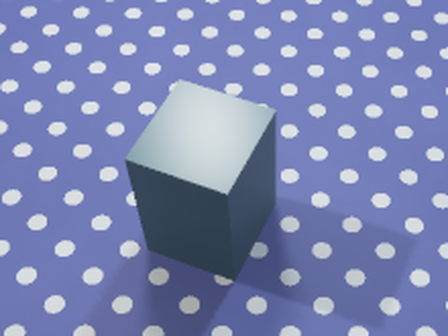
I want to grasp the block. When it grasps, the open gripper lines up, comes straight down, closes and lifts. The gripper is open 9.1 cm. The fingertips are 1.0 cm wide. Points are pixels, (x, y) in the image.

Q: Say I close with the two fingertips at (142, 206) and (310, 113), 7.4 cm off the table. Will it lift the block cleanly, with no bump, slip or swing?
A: No.
